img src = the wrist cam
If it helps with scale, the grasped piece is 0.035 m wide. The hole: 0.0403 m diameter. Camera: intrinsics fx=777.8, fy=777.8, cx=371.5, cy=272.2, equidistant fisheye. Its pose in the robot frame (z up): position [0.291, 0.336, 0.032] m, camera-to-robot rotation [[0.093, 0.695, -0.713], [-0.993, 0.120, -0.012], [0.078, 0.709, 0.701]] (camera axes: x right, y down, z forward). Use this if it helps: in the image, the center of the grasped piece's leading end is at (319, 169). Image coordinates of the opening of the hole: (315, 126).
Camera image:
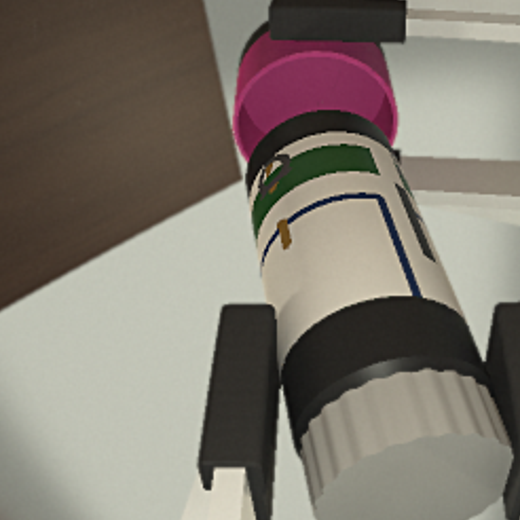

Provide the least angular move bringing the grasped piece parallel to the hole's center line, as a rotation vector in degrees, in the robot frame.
[0, 2, 8]

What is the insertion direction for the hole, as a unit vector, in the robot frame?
[-1.00, 0.00, 0.03]

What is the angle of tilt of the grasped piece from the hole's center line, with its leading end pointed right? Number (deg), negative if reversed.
-8

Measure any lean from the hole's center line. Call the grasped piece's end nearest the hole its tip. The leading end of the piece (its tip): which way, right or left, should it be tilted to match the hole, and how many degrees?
Right, 8°

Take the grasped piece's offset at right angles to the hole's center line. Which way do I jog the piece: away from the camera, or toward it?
away

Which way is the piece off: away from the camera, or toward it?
toward

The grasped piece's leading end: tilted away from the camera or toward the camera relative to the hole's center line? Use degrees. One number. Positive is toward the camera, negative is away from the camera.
1

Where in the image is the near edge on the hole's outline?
(311, 56)

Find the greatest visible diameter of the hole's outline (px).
155 px

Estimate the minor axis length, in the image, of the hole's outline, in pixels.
131 px

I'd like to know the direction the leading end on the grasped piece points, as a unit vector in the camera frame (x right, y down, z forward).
[-0.22, -0.68, 0.70]

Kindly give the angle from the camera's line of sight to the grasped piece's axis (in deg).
37°

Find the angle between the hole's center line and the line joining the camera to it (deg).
32°

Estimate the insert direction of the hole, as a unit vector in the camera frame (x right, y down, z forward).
[-0.09, -0.67, 0.73]

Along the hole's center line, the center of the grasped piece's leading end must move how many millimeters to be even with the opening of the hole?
22 mm

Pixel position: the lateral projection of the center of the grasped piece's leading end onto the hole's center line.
(318, 176)

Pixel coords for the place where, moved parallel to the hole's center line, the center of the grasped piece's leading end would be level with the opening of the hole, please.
(316, 119)
